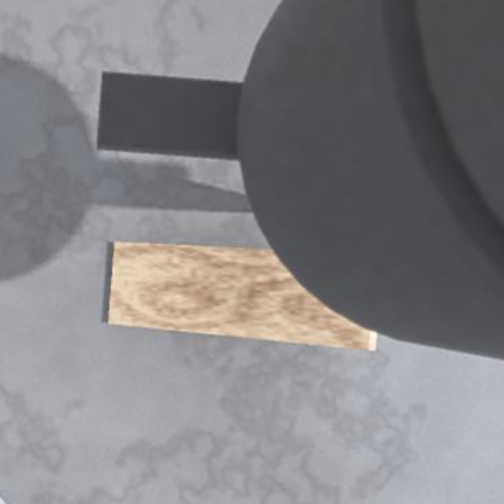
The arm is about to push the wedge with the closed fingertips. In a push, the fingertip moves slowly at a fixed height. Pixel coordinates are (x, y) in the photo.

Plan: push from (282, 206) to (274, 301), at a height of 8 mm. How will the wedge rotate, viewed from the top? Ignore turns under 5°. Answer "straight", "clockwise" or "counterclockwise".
clockwise

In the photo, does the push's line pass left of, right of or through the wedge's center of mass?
Right of it

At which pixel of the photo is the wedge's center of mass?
(264, 294)

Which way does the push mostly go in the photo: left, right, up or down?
down
